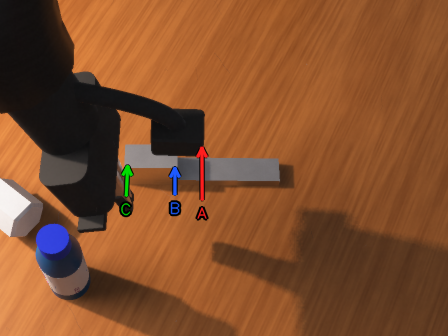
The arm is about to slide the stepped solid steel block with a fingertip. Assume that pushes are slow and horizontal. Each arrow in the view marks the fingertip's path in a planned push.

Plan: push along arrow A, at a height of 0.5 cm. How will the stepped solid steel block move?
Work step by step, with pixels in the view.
The push goes from [202, 199] to [201, 148].
In the view, it goes mostly up.
The center of mass is at [180, 167].
The push's line passes right of the center of mass.
Pushing up, right of the center of mass, turns it counterclockwise.
Answer: It slides, and turns counterclockwise by about 40° (seen from above).
